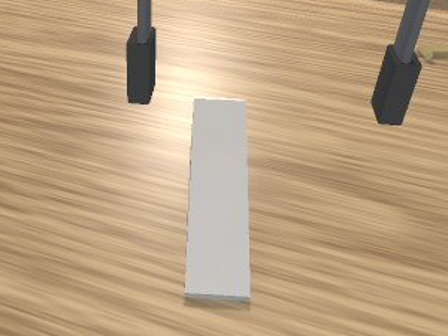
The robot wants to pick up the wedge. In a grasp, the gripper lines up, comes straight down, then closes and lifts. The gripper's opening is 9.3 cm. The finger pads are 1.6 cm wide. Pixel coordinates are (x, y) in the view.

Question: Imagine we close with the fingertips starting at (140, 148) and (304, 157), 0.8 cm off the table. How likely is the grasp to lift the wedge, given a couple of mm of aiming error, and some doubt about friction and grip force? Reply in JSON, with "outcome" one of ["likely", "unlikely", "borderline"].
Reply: {"outcome": "likely"}
